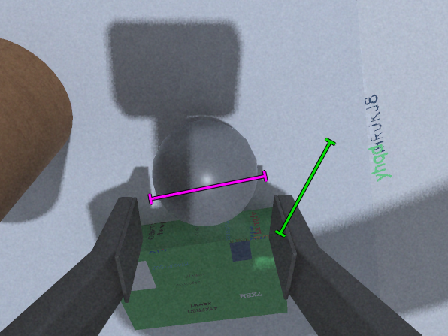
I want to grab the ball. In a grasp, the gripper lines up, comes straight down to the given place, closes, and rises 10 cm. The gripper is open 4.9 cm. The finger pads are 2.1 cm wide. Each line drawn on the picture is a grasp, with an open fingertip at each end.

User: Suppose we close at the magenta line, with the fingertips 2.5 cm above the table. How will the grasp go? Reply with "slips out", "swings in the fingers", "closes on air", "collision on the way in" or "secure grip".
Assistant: secure grip
